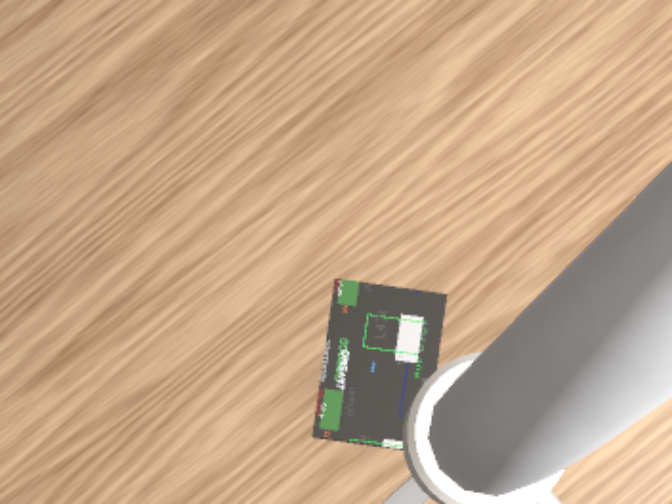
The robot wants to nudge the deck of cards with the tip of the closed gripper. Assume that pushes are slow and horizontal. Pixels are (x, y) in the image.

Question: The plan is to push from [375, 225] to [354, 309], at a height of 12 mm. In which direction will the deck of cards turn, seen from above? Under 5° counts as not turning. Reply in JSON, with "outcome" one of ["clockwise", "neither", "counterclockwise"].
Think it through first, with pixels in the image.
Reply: In the image, it goes mostly down.
The center of mass is at [379, 366].
The push's line passes left of the center of mass.
Pushing down, left of the center of mass, turns it counterclockwise.
Answer: {"outcome": "counterclockwise"}
